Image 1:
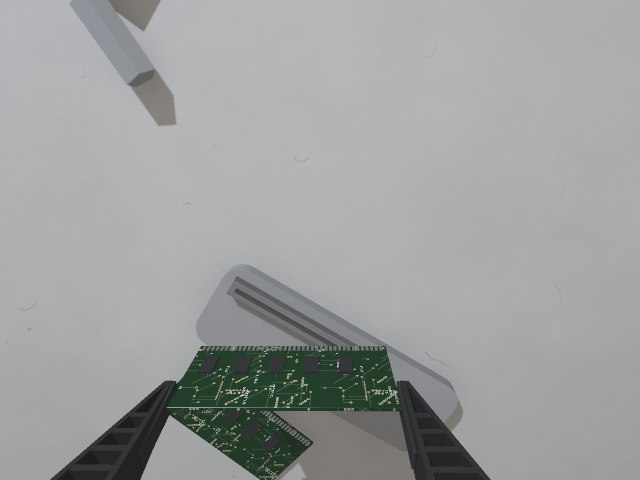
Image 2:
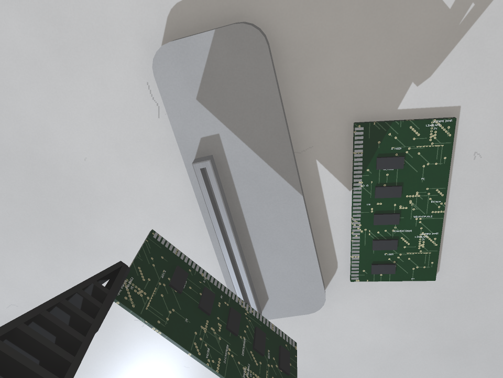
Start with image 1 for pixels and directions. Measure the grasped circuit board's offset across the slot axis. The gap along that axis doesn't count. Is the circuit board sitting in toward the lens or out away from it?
in

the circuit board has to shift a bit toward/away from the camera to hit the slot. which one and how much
away, 2.7 mm

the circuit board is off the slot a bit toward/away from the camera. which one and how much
toward, 2.7 mm

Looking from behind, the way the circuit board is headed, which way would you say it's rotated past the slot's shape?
Counterclockwise.

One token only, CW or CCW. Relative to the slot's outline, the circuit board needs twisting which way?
CW

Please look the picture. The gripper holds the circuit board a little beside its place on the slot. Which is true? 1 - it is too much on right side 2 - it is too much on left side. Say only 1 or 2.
2

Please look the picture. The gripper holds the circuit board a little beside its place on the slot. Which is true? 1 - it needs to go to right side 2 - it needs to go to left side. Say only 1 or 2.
1
